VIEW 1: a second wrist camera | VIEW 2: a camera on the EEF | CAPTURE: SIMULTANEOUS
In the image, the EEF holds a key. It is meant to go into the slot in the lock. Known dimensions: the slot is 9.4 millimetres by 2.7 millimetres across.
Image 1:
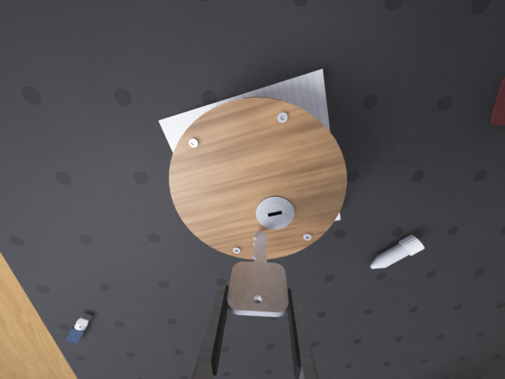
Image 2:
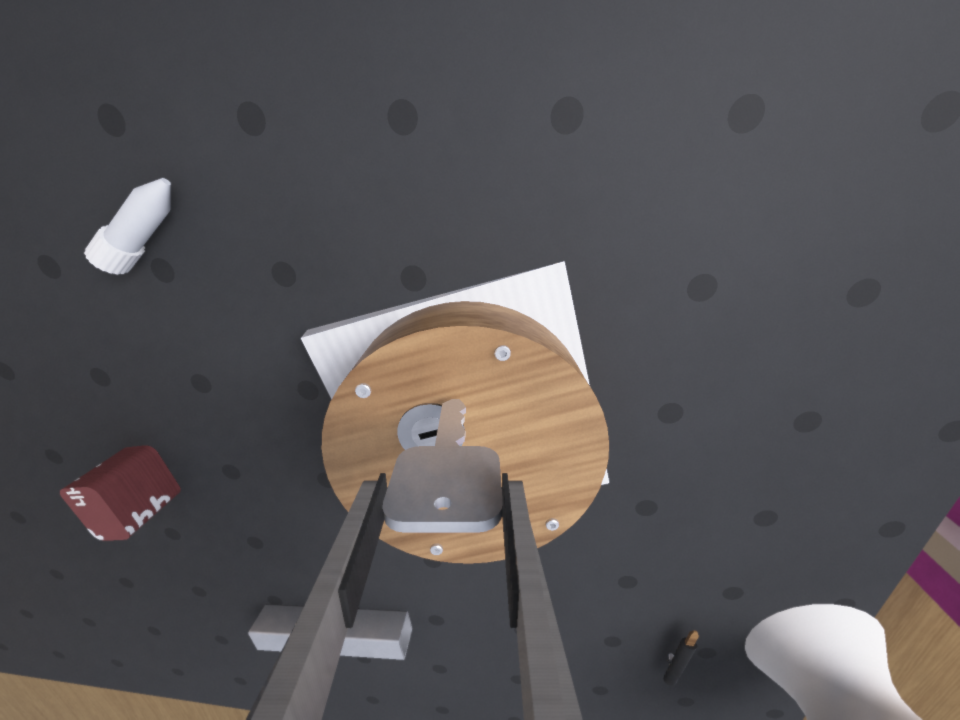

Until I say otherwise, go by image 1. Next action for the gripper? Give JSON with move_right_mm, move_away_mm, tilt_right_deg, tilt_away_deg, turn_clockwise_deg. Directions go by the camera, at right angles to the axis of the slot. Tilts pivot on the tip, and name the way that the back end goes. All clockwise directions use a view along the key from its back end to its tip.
{"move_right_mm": 10.5, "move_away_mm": -13.8, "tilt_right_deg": 0, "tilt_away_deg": 0, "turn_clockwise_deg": -16}
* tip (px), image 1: (259, 232)
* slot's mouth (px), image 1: (274, 213)
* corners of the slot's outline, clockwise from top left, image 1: (267, 213), (281, 210), (282, 213), (268, 216)
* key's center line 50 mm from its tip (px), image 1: (257, 299)
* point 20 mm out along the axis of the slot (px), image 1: (276, 232)
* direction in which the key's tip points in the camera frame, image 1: [0.05, -0.43, 0.90]
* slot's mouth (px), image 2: (431, 434)
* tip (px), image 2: (455, 401)
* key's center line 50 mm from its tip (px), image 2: (443, 505)
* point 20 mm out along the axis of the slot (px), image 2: (423, 468)
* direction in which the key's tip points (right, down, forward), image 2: [0.00, -0.39, 0.92]
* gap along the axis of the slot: 1.2 mm
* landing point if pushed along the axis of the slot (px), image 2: (455, 400)
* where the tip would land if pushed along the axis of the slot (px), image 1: (259, 231)

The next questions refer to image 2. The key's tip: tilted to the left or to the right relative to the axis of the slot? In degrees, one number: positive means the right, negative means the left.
0

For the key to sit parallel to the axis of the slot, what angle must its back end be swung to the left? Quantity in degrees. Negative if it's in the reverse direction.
0
